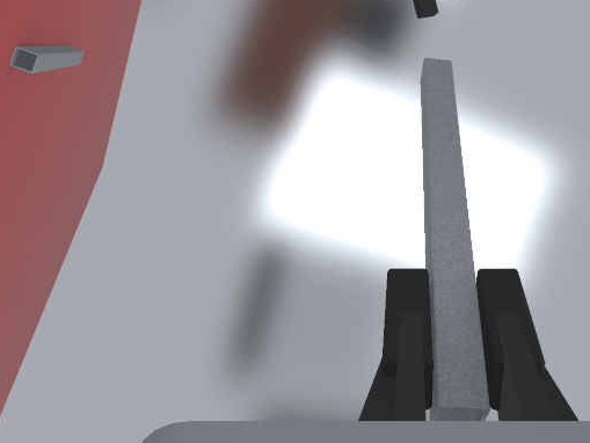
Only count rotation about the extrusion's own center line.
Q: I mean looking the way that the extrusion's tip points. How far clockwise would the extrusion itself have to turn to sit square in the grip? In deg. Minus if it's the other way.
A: -7
